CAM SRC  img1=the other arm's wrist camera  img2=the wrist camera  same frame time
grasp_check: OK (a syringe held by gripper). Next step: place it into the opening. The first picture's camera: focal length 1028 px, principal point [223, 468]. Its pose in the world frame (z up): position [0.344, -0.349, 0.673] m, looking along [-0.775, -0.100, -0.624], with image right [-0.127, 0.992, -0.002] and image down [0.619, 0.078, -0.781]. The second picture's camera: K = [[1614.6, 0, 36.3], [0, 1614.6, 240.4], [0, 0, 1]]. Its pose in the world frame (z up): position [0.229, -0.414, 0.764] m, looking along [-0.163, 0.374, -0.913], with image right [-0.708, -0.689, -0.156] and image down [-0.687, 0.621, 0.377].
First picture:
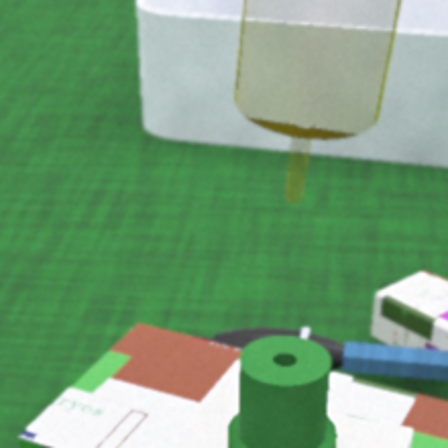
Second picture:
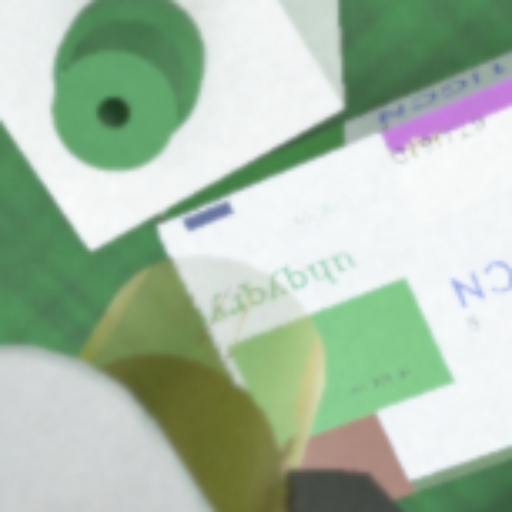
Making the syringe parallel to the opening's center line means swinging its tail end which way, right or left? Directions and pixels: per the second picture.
right
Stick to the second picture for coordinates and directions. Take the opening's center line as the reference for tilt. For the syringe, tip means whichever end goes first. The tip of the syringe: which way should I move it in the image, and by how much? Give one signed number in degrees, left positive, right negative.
8°
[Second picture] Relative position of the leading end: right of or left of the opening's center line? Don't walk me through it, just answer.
right
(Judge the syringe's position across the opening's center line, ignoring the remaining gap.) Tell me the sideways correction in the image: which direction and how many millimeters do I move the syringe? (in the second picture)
Left, 18.5 mm
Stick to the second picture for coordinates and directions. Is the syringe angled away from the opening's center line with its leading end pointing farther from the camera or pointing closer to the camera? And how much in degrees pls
closer, 2 degrees
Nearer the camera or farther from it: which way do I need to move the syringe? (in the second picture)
Nearer the camera.
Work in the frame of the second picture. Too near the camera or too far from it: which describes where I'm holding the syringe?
Too far from it.
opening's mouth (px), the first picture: [285, 359]
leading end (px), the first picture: [292, 198]
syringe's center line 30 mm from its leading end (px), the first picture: [319, 19]
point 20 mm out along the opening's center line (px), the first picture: [289, 248]
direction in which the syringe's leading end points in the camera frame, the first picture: [-0.08, 0.71, 0.70]
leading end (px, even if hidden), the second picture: [239, 294]
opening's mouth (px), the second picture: [113, 112]
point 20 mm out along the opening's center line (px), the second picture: [92, 169]
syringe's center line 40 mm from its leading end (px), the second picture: [159, 474]
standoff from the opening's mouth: 0.0183 m
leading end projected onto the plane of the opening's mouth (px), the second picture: [245, 232]
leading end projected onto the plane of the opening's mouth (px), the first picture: [288, 294]
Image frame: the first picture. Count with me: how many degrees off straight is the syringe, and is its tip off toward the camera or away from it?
6 degrees, away from the camera.
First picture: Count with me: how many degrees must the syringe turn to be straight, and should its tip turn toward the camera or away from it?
6 degrees, toward the camera.
